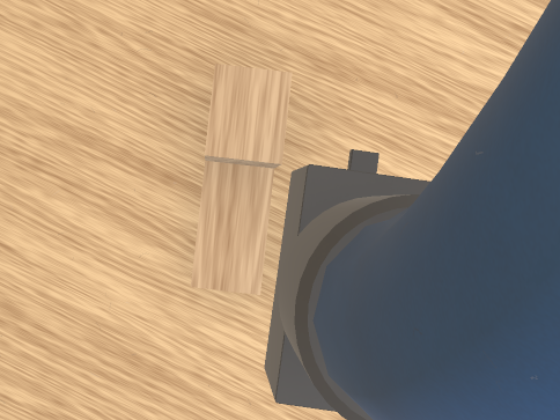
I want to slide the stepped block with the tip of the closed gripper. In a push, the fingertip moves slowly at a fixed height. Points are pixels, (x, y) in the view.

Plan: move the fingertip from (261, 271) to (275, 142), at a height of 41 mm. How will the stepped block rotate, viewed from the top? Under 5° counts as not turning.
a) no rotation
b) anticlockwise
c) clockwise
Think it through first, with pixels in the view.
In the view, it goes mostly up.
The center of mass is at (242, 147).
The push's line passes right of the center of mass.
Pushing up, right of the center of mass, turns it counterclockwise.
Answer: b
